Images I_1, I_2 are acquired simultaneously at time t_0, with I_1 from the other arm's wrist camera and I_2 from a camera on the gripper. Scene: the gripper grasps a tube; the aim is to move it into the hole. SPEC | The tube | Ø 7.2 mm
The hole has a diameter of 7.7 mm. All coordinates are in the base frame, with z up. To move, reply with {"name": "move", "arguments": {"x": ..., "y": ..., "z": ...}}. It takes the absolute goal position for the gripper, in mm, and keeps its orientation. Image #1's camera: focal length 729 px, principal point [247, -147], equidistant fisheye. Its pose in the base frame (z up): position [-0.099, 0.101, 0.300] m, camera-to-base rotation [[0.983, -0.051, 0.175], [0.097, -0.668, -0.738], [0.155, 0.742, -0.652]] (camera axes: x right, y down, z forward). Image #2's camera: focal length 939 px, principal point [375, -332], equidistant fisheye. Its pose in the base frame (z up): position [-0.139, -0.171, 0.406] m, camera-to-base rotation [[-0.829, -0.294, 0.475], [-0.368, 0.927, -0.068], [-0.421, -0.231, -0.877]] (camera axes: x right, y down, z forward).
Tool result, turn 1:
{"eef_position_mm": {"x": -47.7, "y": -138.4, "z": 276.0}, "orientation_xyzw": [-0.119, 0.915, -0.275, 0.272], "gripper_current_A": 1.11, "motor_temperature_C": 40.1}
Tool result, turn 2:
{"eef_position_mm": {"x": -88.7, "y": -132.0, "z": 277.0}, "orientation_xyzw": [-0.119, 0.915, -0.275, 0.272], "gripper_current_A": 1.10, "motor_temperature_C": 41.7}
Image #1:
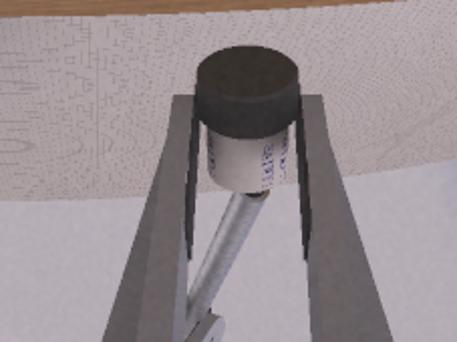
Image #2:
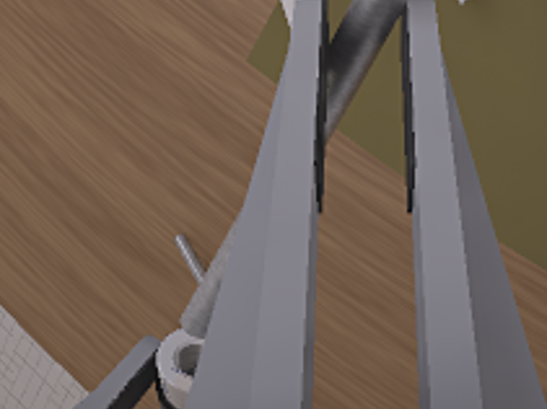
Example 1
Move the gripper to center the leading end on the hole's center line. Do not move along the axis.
{"name": "move", "arguments": {"x": -90.6, "y": -130.1, "z": 280.1}}
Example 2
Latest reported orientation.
[-0.119, 0.915, -0.275, 0.272]
